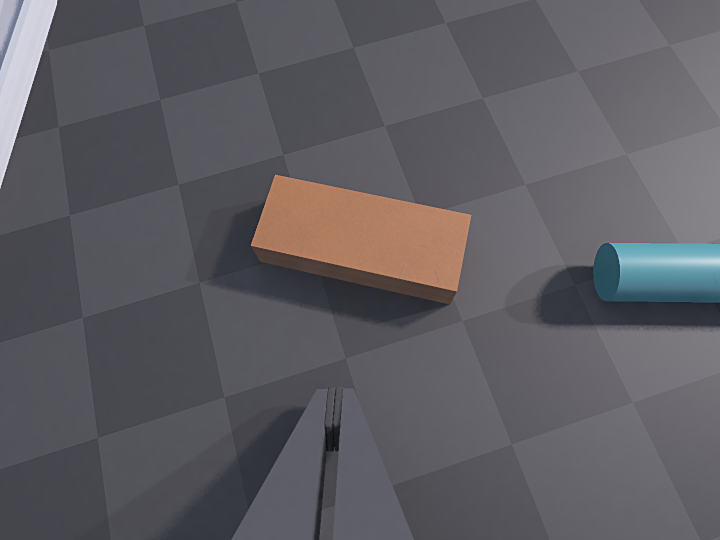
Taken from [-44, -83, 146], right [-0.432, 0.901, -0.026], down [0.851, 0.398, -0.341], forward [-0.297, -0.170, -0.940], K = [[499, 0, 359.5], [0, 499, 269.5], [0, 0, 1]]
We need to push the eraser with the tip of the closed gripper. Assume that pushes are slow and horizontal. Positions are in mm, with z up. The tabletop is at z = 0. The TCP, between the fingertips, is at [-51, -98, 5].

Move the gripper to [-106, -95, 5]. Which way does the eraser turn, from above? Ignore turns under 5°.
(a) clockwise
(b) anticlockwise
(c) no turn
b
